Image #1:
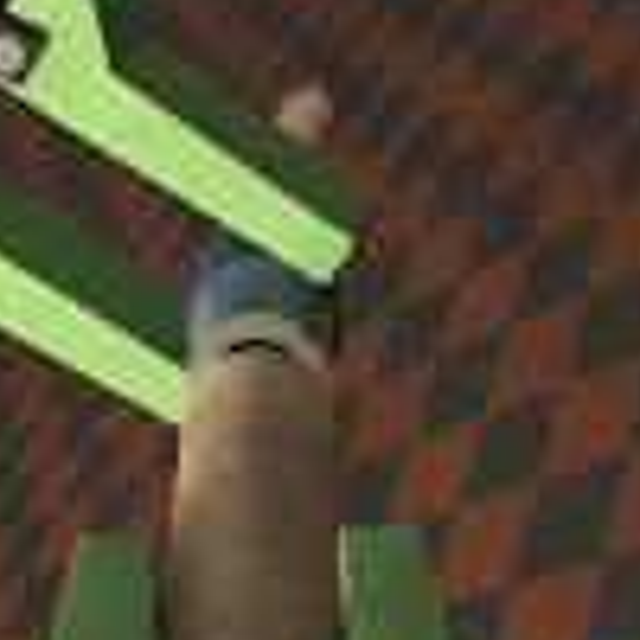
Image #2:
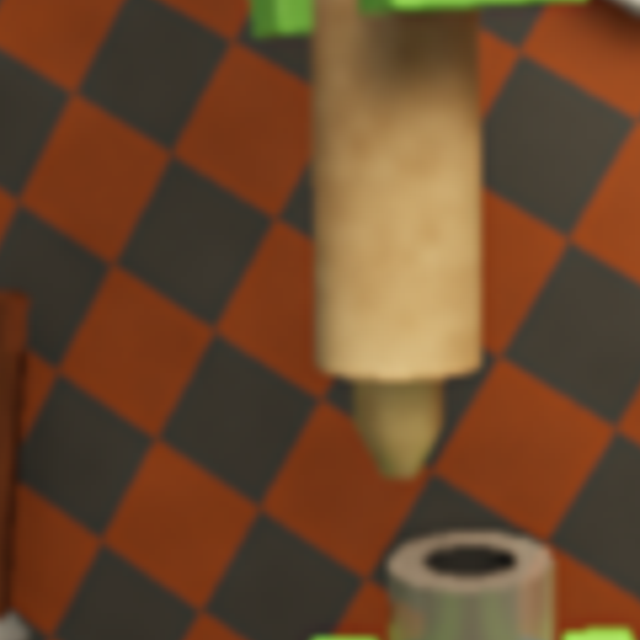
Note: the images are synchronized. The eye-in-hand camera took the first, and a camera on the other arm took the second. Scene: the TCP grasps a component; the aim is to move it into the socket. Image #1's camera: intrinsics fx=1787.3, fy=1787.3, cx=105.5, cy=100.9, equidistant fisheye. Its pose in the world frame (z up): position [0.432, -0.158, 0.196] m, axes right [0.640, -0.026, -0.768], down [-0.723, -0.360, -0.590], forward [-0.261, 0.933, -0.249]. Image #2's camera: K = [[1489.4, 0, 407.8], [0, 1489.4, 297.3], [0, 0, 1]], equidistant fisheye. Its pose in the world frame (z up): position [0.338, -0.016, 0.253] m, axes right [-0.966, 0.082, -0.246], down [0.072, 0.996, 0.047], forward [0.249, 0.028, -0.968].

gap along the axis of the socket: 9.7 mm
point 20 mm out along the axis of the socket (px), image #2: (466, 356)
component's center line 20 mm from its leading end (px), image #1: (257, 470)
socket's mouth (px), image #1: (257, 375)
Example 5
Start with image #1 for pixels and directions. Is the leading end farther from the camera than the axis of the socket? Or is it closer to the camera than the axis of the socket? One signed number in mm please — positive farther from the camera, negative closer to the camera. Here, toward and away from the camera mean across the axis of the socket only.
-6.9
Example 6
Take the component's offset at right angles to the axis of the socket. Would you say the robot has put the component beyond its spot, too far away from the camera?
No
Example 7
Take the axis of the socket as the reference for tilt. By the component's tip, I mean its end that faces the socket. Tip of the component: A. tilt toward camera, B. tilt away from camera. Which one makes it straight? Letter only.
B
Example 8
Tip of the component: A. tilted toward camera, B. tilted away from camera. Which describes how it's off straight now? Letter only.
A
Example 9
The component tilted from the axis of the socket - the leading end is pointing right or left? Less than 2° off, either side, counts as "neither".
left
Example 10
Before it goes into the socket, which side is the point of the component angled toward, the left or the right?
It's angled toward the left.
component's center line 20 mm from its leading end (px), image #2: (397, 256)
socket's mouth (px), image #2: (470, 560)
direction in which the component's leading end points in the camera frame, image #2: [0.01, 0.99, 0.12]
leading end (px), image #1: (260, 362)
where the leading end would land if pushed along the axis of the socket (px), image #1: (265, 320)
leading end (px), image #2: (399, 473)
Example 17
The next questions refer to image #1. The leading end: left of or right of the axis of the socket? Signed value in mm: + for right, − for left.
+0.1
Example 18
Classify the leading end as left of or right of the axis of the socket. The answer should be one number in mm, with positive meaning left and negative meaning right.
-0.1
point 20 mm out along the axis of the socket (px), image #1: (243, 468)
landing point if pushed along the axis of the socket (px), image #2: (402, 571)
